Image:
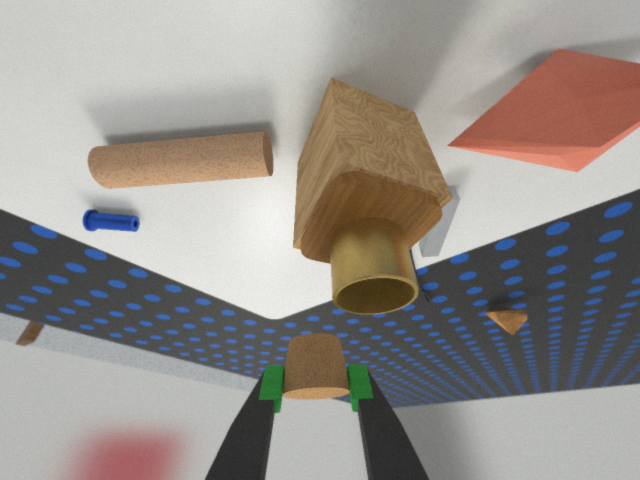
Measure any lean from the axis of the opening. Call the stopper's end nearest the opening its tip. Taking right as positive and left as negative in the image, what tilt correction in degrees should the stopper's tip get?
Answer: 2°
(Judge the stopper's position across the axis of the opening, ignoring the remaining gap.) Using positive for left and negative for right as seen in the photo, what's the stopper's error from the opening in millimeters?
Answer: +29 mm
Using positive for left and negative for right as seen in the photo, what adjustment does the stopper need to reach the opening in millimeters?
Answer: -29 mm
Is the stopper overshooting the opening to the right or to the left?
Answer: left
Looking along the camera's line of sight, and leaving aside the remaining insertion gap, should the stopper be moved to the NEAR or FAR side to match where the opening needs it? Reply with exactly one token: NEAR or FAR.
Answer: NEAR
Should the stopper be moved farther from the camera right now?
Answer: No
